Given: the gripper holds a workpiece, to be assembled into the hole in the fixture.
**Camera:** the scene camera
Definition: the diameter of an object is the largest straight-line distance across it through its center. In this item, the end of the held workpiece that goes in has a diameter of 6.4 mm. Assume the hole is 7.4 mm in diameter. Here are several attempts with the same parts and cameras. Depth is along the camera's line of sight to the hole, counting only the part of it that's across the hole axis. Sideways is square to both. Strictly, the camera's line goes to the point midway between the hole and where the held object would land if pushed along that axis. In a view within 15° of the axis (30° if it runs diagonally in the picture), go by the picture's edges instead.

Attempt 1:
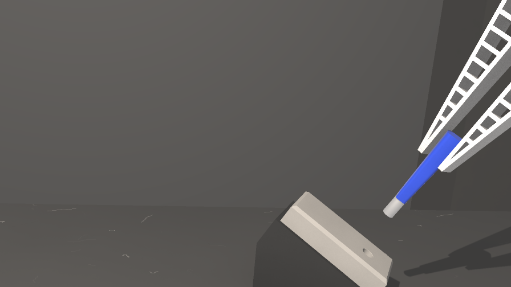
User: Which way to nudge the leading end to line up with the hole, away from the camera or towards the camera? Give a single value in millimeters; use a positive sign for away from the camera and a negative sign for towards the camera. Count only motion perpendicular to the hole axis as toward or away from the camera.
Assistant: +6.6
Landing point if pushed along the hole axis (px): (356, 249)
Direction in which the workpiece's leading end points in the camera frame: [-0.54, 0.76, 0.36]

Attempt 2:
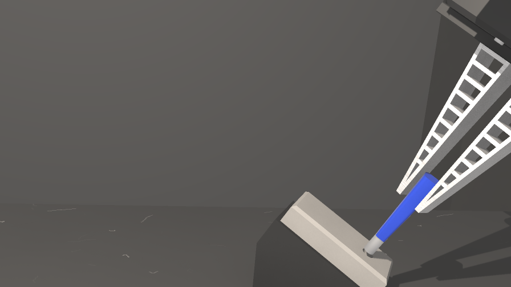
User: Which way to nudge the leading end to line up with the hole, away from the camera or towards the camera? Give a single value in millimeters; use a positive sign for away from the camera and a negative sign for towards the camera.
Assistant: +2.3
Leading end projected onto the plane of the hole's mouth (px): (366, 253)
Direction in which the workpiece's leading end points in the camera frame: [-0.54, 0.76, 0.36]

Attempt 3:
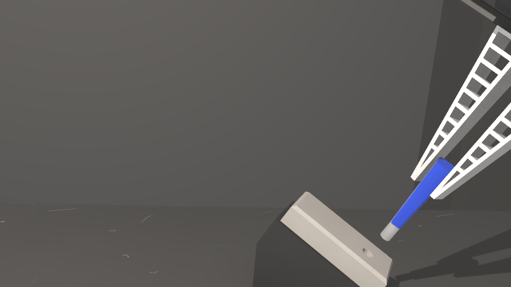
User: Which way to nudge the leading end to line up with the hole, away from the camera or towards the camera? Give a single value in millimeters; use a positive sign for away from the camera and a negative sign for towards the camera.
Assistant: -2.2
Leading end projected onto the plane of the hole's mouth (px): (370, 253)
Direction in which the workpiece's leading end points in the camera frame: [-0.46, 0.76, 0.46]

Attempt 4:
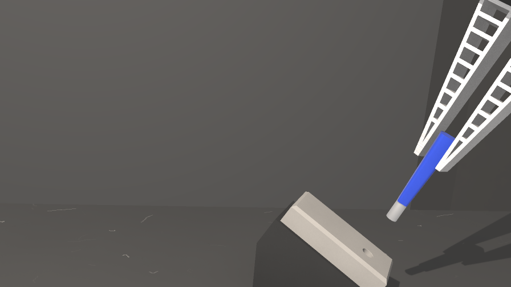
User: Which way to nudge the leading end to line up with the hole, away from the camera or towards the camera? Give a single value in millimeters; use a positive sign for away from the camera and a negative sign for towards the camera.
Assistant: -0.6
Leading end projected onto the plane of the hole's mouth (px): (363, 248)
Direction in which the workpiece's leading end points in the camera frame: [-0.47, 0.82, 0.32]

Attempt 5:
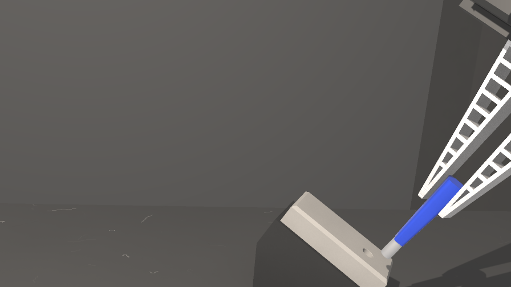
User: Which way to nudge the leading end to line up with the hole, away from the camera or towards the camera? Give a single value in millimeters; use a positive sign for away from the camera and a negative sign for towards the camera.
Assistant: +10.0
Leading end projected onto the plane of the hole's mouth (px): (373, 267)
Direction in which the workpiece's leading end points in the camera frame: [-0.56, 0.74, 0.38]

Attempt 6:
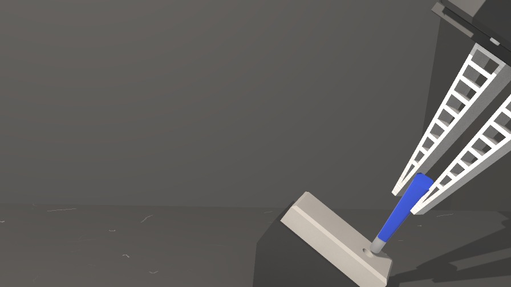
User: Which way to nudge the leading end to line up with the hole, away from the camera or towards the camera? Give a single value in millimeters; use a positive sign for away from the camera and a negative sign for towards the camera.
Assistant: -4.4
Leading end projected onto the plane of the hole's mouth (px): (371, 252)
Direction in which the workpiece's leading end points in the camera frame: [-0.33, 0.75, 0.57]

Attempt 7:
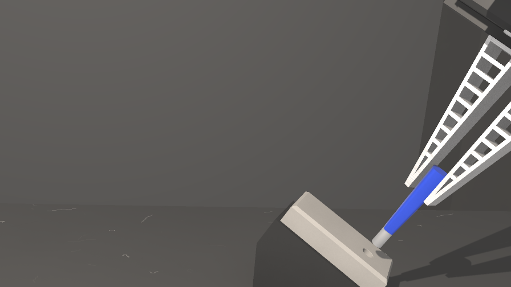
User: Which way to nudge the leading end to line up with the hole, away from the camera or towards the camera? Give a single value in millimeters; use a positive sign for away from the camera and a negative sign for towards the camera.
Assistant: 0.0
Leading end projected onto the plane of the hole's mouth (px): (368, 253)
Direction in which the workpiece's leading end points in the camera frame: [-0.54, 0.76, 0.36]

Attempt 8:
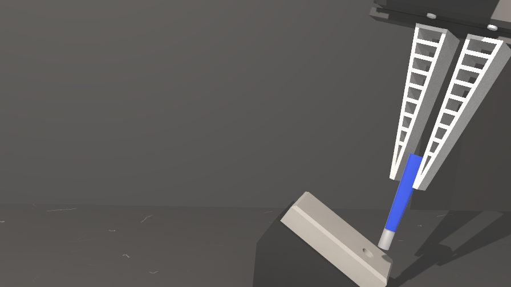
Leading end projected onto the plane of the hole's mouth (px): (373, 258)
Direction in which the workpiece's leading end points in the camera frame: [-0.33, 0.94, 0.10]
